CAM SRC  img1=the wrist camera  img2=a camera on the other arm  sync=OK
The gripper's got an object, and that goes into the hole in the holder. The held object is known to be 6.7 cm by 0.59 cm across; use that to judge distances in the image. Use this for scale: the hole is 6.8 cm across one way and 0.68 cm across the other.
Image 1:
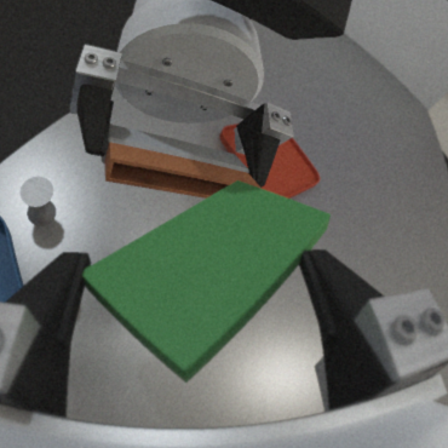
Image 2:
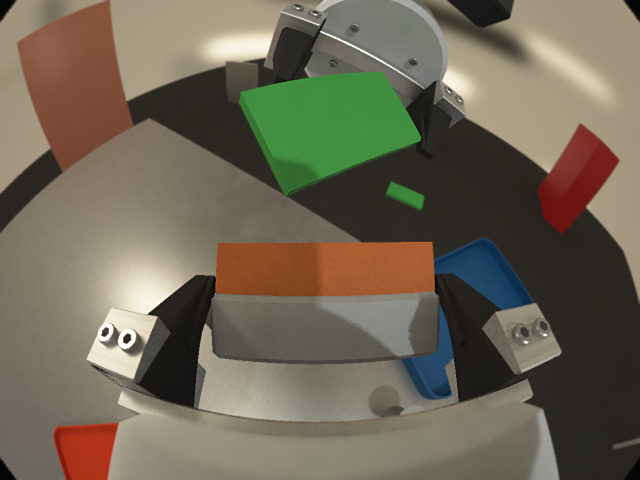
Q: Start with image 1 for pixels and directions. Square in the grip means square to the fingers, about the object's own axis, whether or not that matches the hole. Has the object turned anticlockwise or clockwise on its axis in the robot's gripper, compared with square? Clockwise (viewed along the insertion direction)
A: Anticlockwise

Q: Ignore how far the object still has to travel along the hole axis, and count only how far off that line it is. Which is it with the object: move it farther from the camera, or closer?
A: Move it farther from the camera, 10 mm.

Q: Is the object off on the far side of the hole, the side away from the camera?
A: No

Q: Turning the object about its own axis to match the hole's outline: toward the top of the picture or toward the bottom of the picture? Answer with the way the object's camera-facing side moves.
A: Up

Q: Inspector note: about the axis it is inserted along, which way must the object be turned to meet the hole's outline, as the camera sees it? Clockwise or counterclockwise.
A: clockwise

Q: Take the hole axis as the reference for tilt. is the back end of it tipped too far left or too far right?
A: right

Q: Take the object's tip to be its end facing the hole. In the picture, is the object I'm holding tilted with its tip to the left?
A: Yes

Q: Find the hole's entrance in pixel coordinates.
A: (191, 185)

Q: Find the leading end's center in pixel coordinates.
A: (173, 224)

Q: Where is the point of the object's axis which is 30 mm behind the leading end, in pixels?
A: (253, 267)

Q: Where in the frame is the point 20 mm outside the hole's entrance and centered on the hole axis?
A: (206, 212)

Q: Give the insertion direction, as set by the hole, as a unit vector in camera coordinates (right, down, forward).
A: [-0.28, -0.56, 0.78]

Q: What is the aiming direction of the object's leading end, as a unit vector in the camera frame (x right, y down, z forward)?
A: [-0.73, -0.33, 0.60]

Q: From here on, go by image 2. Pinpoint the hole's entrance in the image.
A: (326, 245)

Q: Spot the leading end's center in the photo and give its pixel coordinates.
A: (367, 161)

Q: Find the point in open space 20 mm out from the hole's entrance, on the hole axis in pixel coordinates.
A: (325, 188)

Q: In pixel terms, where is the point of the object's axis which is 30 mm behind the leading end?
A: (330, 95)

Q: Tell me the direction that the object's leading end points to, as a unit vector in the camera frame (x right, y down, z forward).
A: [0.45, 0.89, 0.10]

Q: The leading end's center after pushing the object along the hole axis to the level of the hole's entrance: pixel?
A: (373, 244)

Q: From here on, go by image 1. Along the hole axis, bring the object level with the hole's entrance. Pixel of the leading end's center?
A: (156, 177)
